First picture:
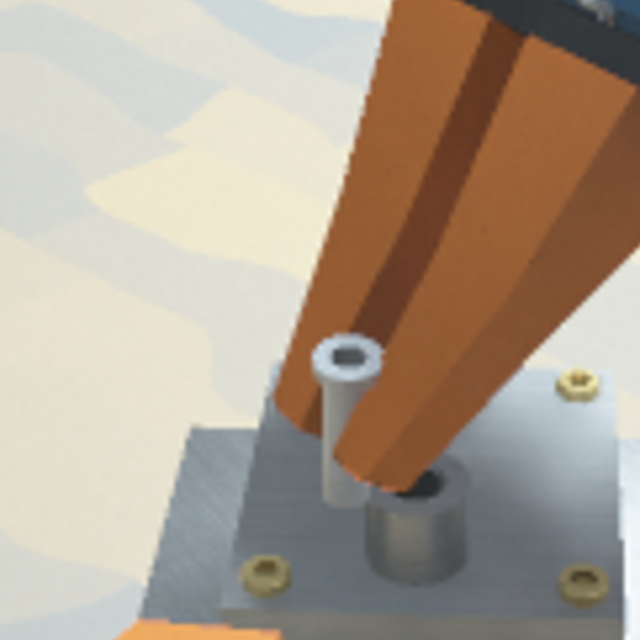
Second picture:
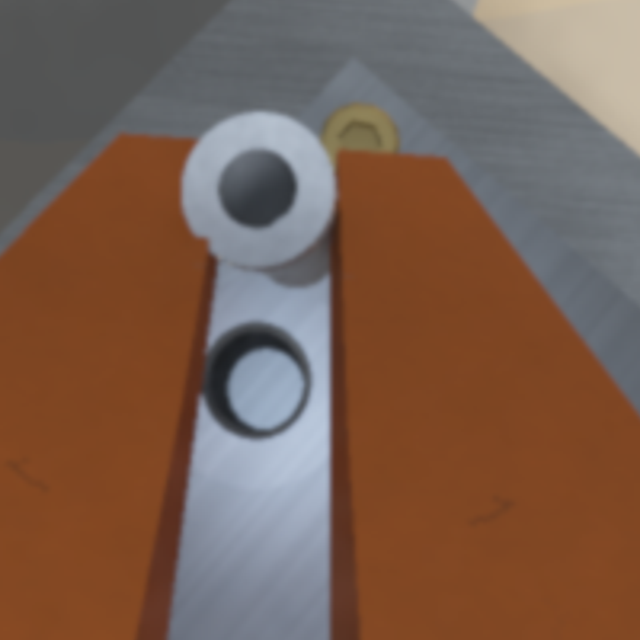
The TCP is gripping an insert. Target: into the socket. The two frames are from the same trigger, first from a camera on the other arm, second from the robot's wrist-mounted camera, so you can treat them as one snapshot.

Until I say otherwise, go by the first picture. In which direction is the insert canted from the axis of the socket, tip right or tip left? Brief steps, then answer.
Tip at [346, 491]
20 mm back along its center line: [348, 370]
If it were straight, that would be at [339, 362]
The difference has a component of 9.0 px right
At about 8.37 px/mm, that's 9.0 / 8.37 = 1.1 mm
Its tail end leans asin(1.1 / 20) = 3° that way, so its tip points left
So: left
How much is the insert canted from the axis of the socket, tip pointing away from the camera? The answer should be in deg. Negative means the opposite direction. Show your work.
Tip at [346, 491]
20 mm back along its center line: [348, 370]
If it were straight, that would be at [339, 362]
The difference has a component of 7.0 px closer to the camera
At about 4.85 px/mm, that's 7.0 / 4.85 = 1.4 mm
Its tail end leans asin(1.4 / 20) = 4° that way, so its tip points farther from the camera
So: +4
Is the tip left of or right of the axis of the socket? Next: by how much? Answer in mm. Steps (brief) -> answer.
Tip at [346, 491], socket at [416, 481]
Gap along the axis ≈ 1.3 mm
Pushed straight in, it lands at [346, 499]
Its miss has a component of 70.6 px left
Scale that way ≈ 7.81 px/mm
Offset = 70.6 / 7.81 = 9.0 mm
So: left, 9.0 mm
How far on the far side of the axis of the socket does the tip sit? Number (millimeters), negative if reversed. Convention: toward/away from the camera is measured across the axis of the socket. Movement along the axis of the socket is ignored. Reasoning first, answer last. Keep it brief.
Tip at [346, 491], socket at [416, 481]
Gap along the axis ≈ 1.3 mm
Pushed straight in, it lands at [346, 499]
Its miss has a component of 16.0 px closer to the camera
Scale that way ≈ 4.98 px/mm
Offset = 16.0 / 4.98 = 3.2 mm
So: -3.2
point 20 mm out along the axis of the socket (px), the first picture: [413, 353]
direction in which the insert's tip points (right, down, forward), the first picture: [-0.07, 0.77, 0.64]
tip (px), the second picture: [296, 243]
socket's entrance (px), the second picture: [256, 379]
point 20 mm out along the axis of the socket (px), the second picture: [242, 367]
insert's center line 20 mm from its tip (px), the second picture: [262, 194]
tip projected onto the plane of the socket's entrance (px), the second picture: [296, 245]
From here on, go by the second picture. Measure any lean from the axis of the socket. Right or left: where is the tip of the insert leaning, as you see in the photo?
right
